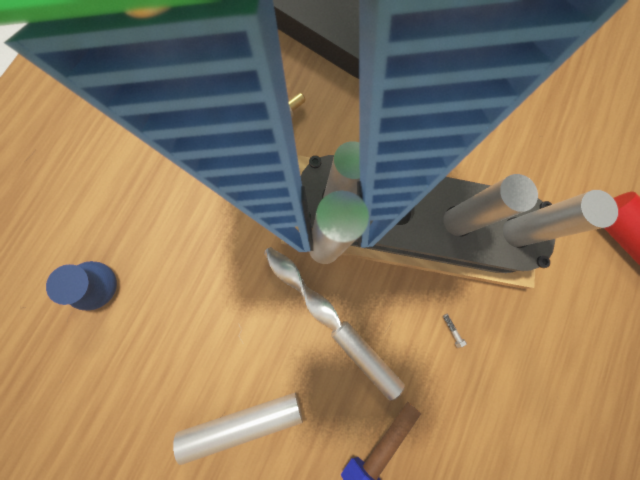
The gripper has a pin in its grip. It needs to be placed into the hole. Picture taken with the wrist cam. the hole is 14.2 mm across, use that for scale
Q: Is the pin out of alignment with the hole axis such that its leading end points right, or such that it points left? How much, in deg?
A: 0.0°
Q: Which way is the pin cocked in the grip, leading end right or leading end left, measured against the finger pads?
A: left
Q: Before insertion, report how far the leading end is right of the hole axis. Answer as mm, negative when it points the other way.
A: -33.8
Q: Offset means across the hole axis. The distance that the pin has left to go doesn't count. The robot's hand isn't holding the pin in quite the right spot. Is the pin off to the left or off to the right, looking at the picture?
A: It's off to the left.
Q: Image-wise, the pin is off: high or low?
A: Low
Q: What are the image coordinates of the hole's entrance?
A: x=398, y=209
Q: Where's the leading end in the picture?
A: x=324, y=248
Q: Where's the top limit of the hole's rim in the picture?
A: x=398, y=194
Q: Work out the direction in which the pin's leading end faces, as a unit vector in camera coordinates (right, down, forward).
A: [-0.07, 0.17, 0.98]
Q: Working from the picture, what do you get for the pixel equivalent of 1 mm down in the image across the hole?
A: 2.2
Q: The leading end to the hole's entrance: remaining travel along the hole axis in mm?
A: 8.7 mm
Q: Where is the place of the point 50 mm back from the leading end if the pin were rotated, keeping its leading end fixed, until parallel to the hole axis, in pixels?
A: x=341, y=218
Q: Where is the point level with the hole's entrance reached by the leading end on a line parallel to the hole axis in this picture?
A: x=323, y=251
